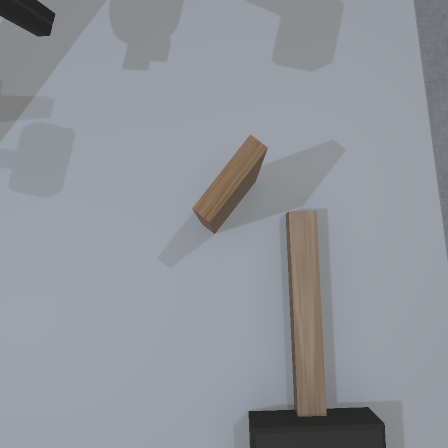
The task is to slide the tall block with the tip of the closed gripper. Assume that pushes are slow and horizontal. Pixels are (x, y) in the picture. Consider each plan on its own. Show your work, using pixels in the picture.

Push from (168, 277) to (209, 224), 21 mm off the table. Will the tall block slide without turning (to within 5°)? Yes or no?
Center of mass: (229, 192)
The line of the push goes through the center of mass.
That leaves almost no lever to turn it.
Answer: Yes

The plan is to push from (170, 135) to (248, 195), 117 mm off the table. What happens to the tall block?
Center of mass: (229, 192)
The push is 117 mm up, and the edge of the base is 7 mm past the center of mass.
Tipping takes table friction over about 0.1, and most tables have more.
Answer: It starts to tip over.

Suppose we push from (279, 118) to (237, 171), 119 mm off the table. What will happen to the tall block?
Center of mass: (229, 192)
The push is 119 mm up, and the edge of the base is 28 mm past the center of mass.
Tipping takes table friction over about 0.2, and most tables have more.
Answer: It starts to tip over.

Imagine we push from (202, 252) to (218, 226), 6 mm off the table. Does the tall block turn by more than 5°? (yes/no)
Center of mass: (229, 192)
Looking along the push, its line passes 3 mm right of the center of mass.
That leaves almost no lever to turn it.
Answer: no
